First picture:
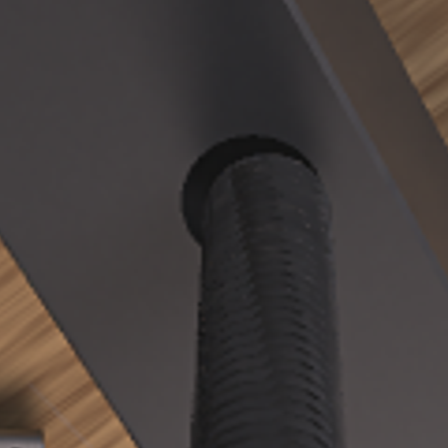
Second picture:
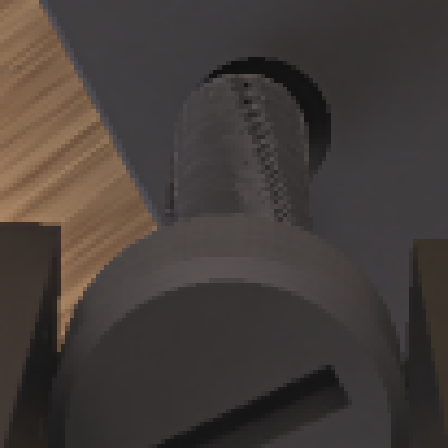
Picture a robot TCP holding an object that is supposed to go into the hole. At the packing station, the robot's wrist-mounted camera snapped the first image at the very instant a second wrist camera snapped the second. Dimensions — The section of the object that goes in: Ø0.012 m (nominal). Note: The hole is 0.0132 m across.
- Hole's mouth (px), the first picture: (252, 202)
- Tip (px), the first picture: (267, 211)
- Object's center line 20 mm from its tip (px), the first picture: (267, 309)
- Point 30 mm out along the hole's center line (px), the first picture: (250, 353)
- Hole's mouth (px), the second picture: (257, 129)
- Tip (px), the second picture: (241, 135)
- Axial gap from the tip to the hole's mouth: 2 mm
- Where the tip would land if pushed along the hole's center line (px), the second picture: (242, 128)
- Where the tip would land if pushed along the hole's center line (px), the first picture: (267, 202)

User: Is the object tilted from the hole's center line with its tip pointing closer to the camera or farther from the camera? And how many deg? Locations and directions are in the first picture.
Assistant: 0°

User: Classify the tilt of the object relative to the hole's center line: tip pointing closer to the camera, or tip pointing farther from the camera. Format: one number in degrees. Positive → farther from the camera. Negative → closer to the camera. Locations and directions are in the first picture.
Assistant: 0
